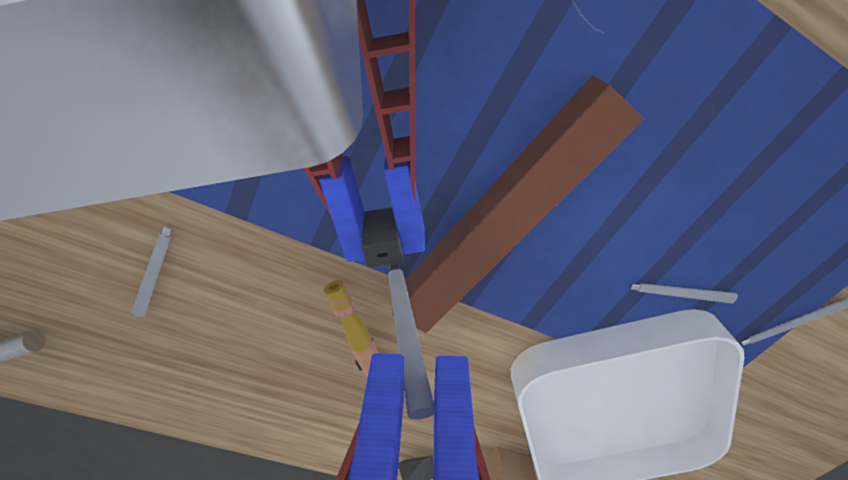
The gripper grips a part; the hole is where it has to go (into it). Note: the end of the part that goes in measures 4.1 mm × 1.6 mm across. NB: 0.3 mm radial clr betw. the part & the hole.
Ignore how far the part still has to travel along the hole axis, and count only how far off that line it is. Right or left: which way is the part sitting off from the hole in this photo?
right
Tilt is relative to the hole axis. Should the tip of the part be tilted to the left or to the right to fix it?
The tip should be tilted to the right.
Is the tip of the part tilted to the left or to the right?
The tip is tilted to the left.
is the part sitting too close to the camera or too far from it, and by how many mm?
too far from the camera, 5.2 mm
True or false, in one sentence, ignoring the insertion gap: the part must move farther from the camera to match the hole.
False, it must not move farther from the camera.
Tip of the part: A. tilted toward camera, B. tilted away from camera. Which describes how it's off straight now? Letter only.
B
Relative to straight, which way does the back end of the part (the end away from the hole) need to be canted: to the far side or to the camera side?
Far side
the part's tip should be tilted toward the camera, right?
yes
